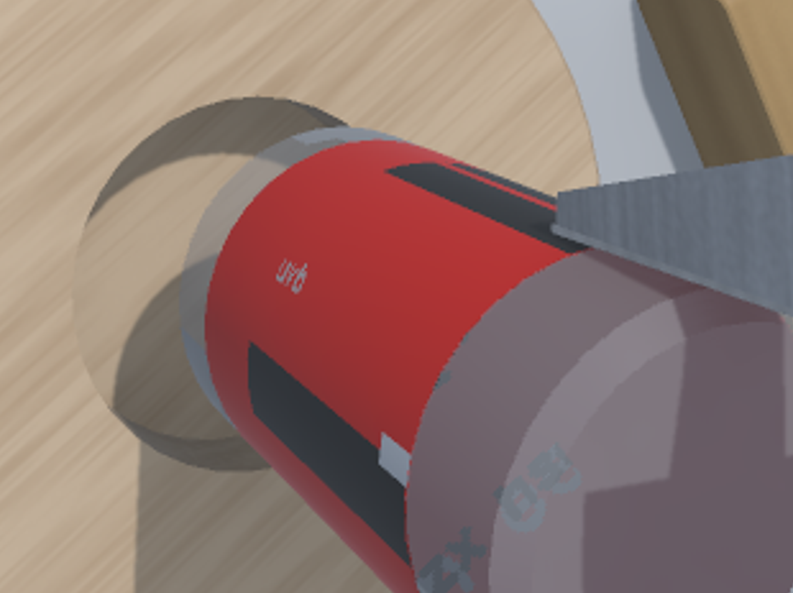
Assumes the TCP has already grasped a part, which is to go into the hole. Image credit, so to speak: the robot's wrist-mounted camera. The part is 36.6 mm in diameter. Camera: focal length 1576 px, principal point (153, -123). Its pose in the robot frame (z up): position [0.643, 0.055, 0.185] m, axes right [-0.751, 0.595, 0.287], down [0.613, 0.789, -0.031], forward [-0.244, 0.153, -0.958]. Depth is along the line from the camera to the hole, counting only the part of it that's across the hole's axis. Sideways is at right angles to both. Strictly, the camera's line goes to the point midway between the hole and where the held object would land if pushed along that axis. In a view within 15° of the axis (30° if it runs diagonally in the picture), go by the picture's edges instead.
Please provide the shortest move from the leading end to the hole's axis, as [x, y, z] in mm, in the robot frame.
[5.1, -2.1, 0.0]
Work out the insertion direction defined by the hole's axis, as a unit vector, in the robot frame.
[0.00, 0.00, -1.00]
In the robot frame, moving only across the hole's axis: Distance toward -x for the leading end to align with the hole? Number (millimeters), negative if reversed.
-5
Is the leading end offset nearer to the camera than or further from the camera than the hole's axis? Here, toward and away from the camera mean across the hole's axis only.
further
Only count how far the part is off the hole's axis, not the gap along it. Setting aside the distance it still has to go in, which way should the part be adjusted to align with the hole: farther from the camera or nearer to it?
Nearer
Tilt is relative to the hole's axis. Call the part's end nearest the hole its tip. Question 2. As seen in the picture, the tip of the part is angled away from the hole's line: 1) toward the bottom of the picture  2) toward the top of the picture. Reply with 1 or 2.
2
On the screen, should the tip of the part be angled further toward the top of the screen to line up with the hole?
No
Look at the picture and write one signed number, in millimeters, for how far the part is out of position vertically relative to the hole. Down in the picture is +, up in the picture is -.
-4 mm
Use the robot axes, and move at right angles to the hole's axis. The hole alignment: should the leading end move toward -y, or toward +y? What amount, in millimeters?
2 mm -y
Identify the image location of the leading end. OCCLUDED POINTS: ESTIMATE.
(329, 287)
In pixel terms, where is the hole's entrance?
(252, 283)
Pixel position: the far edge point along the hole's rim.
(398, 368)
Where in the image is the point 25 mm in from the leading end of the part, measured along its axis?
(430, 353)
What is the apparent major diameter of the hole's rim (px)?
379
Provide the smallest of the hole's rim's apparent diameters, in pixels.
343
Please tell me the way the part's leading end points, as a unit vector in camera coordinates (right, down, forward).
[-0.28, -0.01, 0.96]
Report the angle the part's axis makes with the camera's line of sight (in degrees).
27
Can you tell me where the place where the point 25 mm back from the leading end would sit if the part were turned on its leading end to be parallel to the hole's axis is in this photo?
(431, 343)
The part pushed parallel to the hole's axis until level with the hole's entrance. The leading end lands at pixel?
(295, 267)
